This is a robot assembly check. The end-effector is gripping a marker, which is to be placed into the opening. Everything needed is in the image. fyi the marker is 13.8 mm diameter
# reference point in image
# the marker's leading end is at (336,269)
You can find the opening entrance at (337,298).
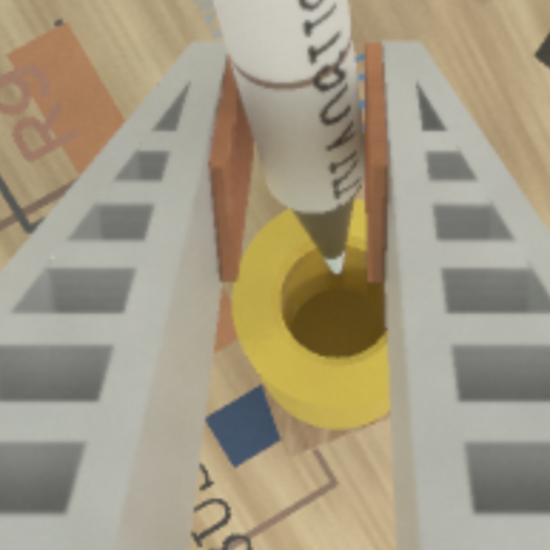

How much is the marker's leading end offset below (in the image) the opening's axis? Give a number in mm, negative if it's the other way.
0
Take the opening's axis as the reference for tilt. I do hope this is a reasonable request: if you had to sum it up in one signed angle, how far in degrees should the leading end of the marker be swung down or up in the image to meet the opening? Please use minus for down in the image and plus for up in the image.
+13°
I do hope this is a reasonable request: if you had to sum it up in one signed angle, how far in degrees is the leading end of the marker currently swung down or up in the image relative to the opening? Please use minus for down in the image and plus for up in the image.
-13°
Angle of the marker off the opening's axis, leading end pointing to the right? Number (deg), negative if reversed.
5
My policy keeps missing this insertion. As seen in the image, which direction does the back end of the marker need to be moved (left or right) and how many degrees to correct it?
Right, 5 degrees
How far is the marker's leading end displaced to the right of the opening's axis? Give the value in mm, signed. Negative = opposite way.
0
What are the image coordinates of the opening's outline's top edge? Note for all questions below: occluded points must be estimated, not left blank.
(337,242)
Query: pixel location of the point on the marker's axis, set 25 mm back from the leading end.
(321,192)
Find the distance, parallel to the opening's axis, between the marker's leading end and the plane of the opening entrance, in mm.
Unclear from nearly end-on: about 8 to 28 mm. A look from the side would help.
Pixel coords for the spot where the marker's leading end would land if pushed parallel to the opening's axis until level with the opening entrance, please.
(337,295)
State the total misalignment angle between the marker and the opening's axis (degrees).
14°
